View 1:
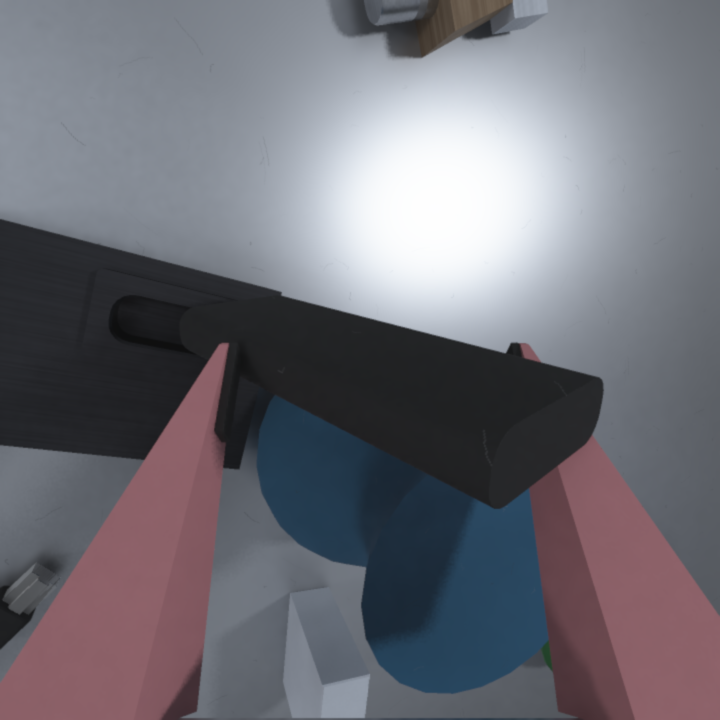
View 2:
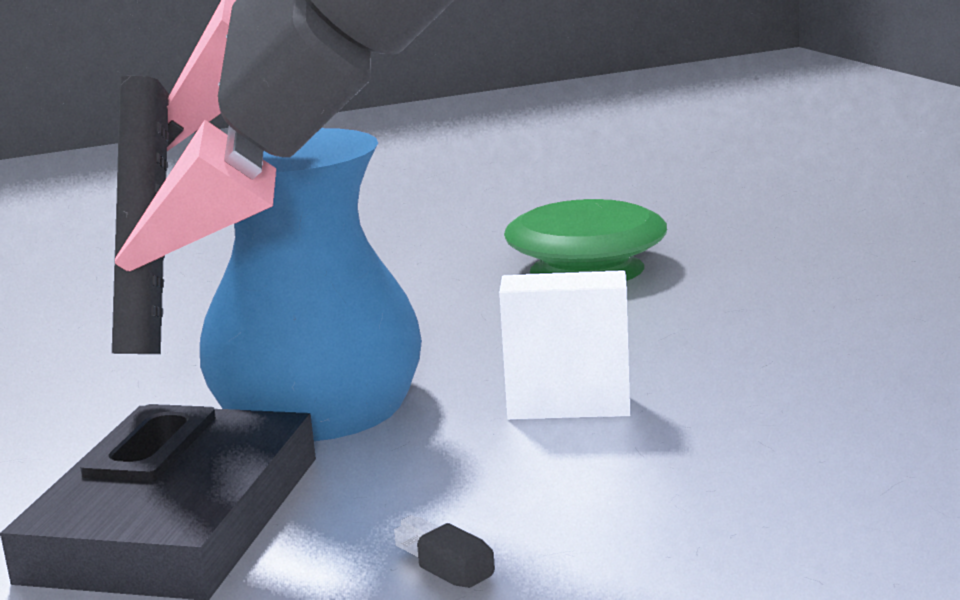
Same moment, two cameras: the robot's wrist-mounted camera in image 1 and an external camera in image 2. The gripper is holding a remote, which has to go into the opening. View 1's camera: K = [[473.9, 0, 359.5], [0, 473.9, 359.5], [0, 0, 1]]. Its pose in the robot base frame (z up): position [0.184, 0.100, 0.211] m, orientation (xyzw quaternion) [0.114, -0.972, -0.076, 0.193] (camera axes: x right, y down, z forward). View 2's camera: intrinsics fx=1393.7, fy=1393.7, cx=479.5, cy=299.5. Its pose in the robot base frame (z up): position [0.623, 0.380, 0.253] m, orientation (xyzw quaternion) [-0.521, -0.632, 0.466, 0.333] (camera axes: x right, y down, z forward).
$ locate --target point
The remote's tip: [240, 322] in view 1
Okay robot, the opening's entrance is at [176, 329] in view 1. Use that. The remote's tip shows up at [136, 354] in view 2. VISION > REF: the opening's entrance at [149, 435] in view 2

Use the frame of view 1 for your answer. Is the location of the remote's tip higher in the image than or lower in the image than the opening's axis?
Higher

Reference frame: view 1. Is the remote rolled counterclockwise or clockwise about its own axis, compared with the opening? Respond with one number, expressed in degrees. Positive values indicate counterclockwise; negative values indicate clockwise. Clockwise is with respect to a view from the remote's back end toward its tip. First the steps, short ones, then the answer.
Across its tip, its midline runs from [238, 300] to [241, 343]
Matched to the opening, that would run from [245, 300] to [235, 343]
So it's rolled about 19° counterclockwise
So: +19

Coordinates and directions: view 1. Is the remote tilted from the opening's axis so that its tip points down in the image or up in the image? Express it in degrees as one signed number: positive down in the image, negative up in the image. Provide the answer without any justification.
-5

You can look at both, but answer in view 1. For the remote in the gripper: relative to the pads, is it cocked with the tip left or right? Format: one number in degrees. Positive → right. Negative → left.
-43

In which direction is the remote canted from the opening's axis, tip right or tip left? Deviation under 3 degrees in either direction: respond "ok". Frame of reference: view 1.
Left

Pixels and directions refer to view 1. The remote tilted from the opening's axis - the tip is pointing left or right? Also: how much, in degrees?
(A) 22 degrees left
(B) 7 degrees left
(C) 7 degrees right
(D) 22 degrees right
A

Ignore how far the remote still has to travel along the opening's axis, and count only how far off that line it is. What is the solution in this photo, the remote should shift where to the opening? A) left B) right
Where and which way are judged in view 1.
A

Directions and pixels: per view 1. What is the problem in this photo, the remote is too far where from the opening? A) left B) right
B

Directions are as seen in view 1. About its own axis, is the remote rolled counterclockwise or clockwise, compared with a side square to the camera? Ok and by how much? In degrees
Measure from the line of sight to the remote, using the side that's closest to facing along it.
Counterclockwise, 27 degrees
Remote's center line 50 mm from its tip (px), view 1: [339, 358]
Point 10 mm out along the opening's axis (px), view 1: [176, 333]
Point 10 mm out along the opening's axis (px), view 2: [146, 412]
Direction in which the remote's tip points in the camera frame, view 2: [-0.02, 1.00, -0.04]
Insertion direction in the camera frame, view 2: [0.06, 0.94, 0.34]
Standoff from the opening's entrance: 26.7 mm
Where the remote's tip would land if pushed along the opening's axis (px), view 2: [146, 415]
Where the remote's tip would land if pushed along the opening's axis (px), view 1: [231, 313]

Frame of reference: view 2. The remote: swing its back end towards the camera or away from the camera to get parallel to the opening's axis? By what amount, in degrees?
Towards, 21 degrees

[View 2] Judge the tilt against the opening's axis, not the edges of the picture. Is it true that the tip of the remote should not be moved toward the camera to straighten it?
Yes
